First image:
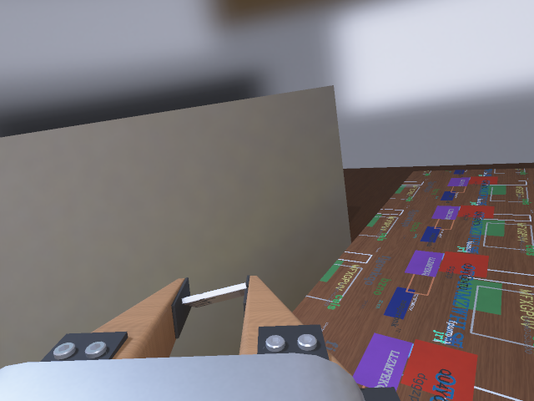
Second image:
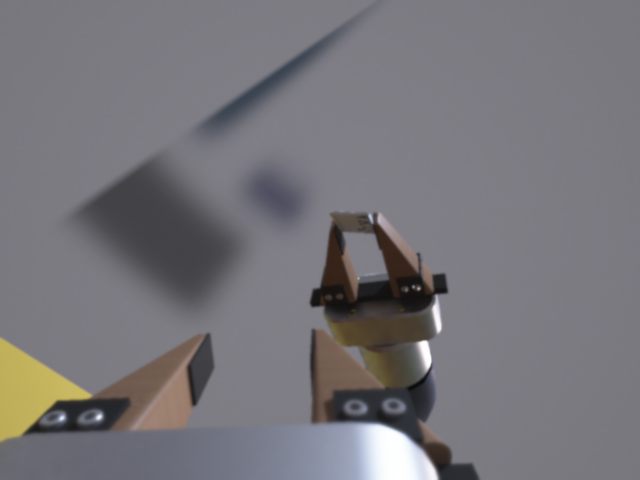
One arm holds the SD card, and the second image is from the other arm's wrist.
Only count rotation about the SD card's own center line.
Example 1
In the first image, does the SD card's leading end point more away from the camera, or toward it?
Away

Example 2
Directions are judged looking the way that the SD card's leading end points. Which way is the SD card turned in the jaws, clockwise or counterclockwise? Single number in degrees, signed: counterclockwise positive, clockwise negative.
11.8
